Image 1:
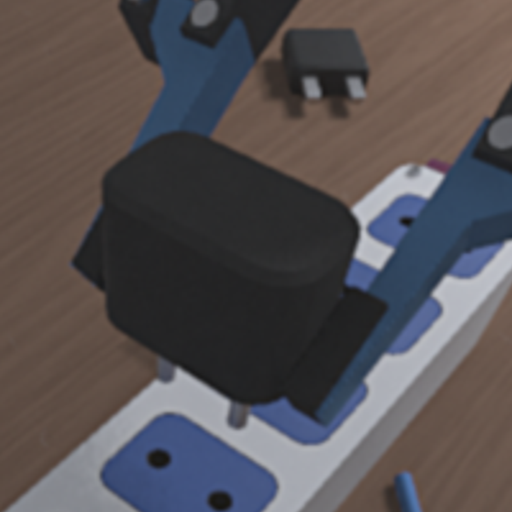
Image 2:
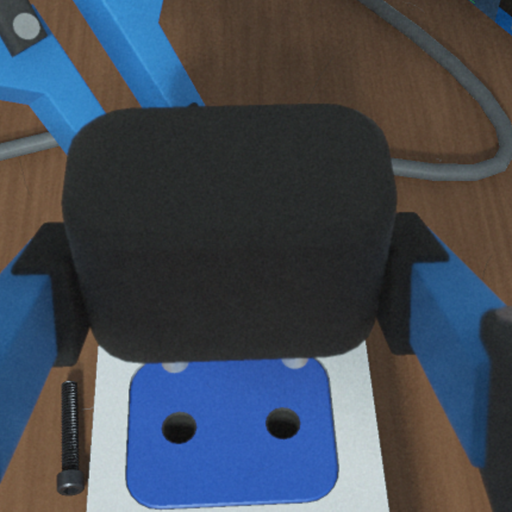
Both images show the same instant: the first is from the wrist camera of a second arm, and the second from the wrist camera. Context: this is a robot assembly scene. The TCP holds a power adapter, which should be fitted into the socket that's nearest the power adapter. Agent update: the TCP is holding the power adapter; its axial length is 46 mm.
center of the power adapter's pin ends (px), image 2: (235, 360)
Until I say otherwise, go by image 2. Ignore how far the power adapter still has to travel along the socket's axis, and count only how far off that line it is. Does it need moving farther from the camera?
Yes.
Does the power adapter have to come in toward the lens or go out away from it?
out
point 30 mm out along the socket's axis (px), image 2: (227, 339)
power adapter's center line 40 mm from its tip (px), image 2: (230, 195)
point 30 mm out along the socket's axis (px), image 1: (201, 394)
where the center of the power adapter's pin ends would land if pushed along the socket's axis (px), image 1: (189, 473)
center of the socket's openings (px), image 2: (231, 425)
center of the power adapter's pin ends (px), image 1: (200, 399)
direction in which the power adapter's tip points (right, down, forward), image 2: [-0.01, 0.63, 0.77]
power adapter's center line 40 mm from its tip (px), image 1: (224, 229)
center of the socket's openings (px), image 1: (188, 479)
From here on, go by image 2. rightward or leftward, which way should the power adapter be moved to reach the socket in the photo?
leftward
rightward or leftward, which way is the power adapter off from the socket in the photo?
rightward
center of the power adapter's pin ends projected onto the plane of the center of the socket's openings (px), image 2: (237, 433)
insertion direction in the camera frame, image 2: [-0.01, 0.62, 0.78]
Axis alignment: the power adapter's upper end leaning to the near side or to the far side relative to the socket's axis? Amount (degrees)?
far side, 0.7°
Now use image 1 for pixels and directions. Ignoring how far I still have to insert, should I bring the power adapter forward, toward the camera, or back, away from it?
I should bring it forward.
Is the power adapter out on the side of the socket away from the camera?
Yes
